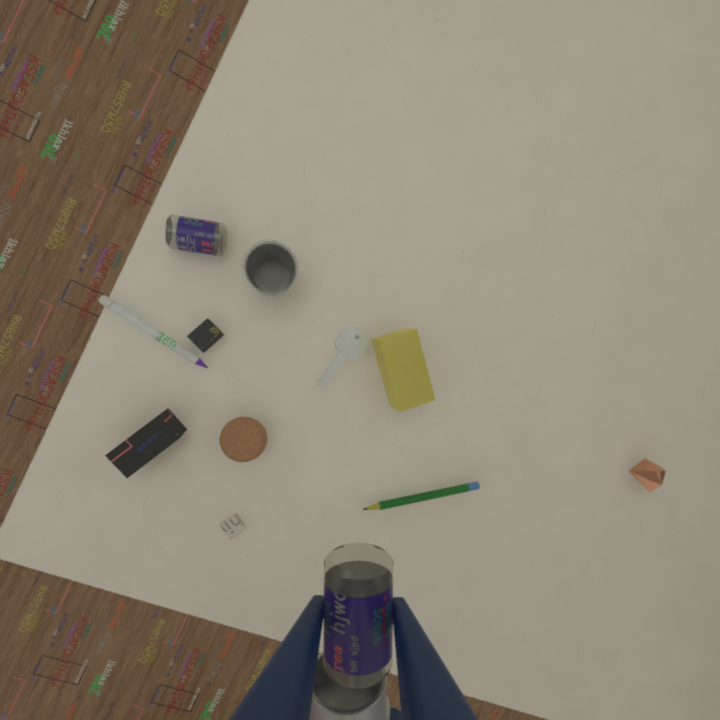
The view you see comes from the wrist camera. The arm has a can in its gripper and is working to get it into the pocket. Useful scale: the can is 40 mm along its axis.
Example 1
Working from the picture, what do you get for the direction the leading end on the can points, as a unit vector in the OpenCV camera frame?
[-0.01, 1.00, 0.02]

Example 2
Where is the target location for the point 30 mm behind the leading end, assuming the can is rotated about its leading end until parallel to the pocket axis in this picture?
(359, 588)

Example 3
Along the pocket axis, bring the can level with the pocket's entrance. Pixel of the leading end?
(357, 676)

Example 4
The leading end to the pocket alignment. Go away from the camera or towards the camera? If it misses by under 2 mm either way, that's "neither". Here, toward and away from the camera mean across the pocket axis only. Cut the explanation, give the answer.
neither

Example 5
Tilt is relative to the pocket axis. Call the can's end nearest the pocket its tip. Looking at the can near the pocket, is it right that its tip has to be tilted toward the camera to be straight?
No

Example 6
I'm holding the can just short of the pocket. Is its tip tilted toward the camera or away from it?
Toward the camera.

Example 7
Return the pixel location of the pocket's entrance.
(346, 675)

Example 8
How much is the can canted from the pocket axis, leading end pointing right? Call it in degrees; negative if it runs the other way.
0.7

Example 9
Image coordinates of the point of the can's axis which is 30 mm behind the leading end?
(358, 583)

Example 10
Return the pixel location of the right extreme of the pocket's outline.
(382, 675)

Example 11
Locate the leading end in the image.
(357, 665)

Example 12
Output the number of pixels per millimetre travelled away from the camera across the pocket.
2.4
